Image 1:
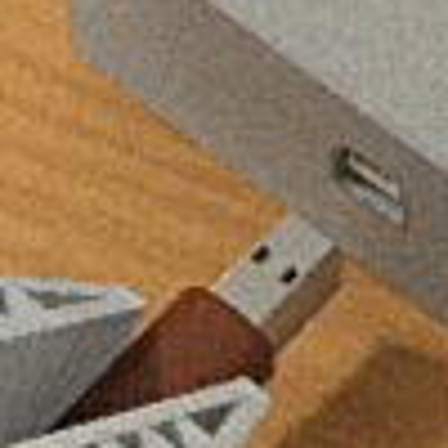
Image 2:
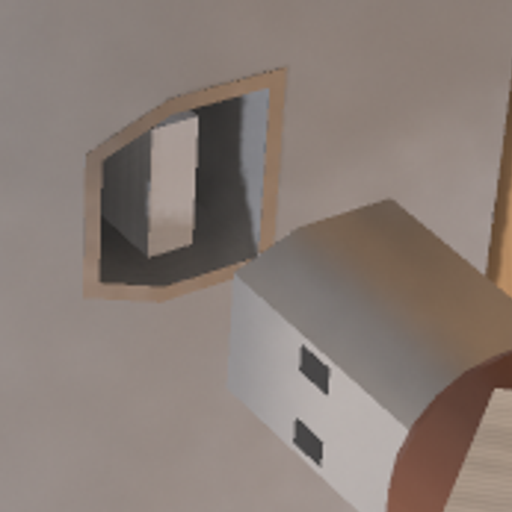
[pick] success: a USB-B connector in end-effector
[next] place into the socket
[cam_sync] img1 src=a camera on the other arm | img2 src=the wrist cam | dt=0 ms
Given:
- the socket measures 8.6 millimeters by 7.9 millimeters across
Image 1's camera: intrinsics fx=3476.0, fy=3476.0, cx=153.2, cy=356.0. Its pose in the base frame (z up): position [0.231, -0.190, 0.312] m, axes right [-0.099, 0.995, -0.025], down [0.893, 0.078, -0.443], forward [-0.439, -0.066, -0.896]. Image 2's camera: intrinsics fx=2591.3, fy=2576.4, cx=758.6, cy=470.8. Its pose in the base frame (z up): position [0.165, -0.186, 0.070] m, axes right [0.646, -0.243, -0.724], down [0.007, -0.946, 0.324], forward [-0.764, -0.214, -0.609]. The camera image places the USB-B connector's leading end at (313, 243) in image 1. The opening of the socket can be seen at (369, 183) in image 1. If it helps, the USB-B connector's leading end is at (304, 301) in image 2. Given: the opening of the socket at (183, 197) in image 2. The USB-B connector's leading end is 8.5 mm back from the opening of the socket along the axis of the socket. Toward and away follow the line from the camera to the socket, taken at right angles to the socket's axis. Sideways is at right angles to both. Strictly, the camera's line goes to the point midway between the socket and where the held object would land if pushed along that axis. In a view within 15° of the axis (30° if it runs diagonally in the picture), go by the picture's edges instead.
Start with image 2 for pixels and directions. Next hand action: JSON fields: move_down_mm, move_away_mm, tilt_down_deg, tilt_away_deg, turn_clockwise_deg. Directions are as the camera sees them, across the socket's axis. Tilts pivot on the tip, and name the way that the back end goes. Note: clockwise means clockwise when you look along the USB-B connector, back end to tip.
{"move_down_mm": 0.1, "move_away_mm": 0.0, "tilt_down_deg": 0, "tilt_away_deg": 0, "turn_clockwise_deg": 0}
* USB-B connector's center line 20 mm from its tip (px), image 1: (176, 386)
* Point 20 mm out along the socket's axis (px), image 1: (235, 324)
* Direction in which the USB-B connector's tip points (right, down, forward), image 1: [0.65, -0.68, 0.32]
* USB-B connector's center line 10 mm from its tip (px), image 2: (457, 437)
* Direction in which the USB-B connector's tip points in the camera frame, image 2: [-0.67, -0.55, 0.50]
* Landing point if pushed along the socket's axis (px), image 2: (185, 196)
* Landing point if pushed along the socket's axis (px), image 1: (369, 184)
